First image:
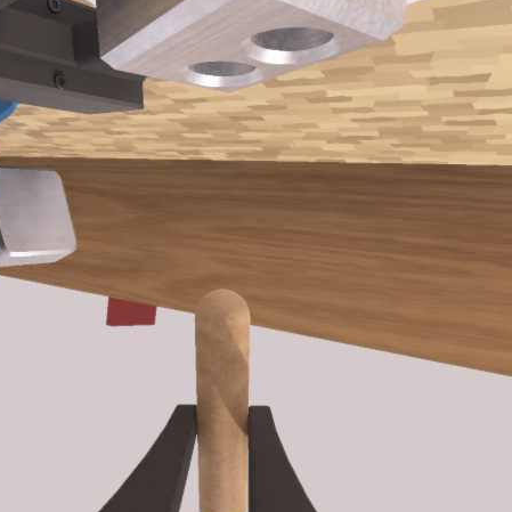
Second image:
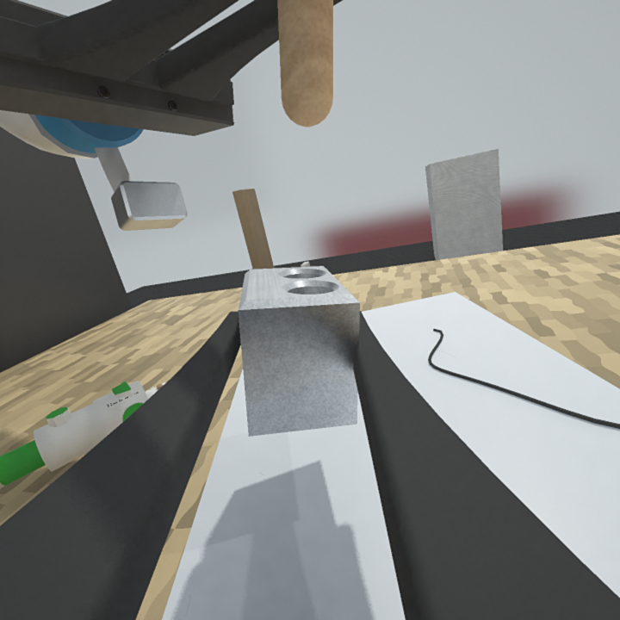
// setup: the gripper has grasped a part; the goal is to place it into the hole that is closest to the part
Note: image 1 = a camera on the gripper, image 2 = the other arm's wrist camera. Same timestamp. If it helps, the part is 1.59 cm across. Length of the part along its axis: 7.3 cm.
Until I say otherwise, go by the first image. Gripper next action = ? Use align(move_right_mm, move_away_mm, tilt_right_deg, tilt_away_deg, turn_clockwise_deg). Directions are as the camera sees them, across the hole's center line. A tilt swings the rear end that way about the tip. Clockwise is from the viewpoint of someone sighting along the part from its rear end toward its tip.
align(0.0, -0.1, 0, 0, 0)
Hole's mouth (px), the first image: (221, 75)
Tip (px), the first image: (222, 289)
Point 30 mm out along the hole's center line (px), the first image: (222, 207)
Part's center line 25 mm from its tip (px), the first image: (222, 374)
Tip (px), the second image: (307, 125)
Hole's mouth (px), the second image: (310, 286)
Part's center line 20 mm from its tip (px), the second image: (306, 51)
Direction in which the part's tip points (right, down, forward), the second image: [0.02, 0.96, 0.28]
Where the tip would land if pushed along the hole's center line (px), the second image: (310, 286)
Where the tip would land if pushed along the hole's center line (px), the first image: (222, 75)
